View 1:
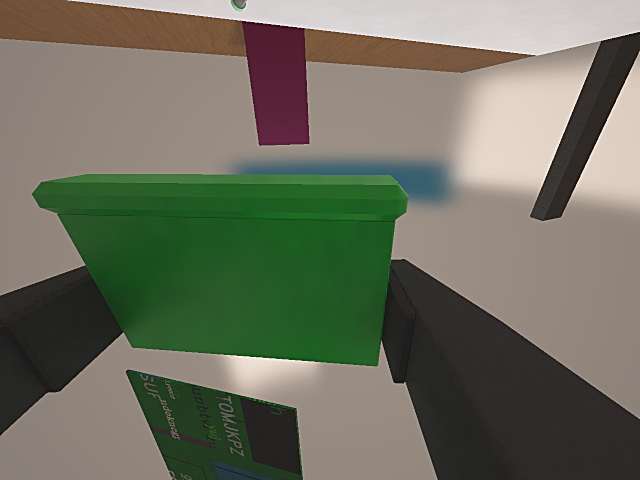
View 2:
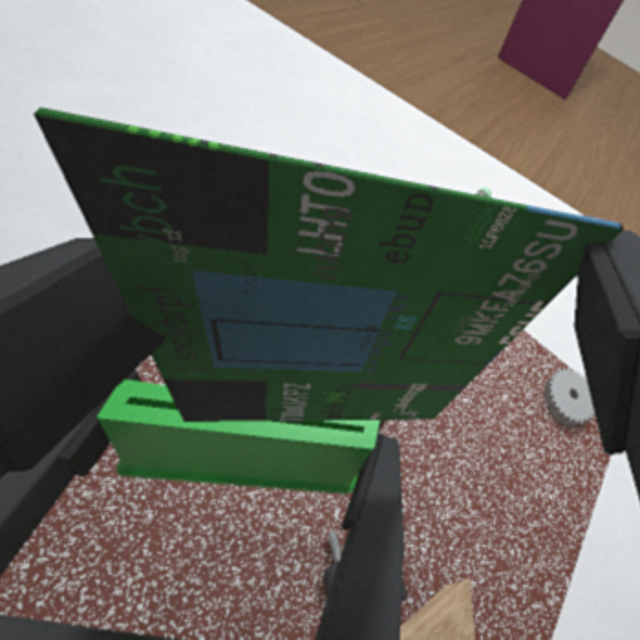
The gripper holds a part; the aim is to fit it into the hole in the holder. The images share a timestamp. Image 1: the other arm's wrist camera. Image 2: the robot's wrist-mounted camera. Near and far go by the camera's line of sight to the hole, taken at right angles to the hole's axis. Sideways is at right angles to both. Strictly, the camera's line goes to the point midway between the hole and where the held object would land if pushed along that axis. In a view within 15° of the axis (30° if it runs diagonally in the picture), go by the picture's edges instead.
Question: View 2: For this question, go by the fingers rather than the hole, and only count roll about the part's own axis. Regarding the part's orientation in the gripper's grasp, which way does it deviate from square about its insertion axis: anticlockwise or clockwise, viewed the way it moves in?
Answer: Anticlockwise
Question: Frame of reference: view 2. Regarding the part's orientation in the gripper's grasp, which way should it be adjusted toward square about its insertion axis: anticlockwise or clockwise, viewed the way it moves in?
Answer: Clockwise
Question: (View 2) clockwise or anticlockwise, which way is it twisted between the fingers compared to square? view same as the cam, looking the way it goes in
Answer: anticlockwise
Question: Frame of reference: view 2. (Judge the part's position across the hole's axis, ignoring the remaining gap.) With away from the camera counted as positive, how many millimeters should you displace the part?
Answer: 6 mm
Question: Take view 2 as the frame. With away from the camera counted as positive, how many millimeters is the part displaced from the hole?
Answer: -6 mm
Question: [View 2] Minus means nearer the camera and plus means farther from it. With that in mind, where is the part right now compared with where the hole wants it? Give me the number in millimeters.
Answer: -6 mm
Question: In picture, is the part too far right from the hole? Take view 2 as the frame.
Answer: Yes
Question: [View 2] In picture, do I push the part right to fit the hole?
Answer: No
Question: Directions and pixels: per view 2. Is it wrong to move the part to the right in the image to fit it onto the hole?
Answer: Yes
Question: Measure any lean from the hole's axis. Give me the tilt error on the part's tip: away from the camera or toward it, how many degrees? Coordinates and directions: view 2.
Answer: Away from the camera, 6°
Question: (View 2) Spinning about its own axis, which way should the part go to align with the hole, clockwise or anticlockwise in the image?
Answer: It should go clockwise.
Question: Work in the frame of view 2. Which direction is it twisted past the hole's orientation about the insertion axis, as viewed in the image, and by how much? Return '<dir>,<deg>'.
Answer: counterclockwise,7
